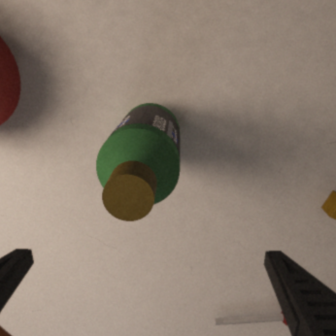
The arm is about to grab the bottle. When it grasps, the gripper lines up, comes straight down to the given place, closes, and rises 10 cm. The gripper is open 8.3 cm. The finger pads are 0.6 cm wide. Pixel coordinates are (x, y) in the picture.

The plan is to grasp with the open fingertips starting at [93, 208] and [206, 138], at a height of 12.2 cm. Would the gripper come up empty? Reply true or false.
false
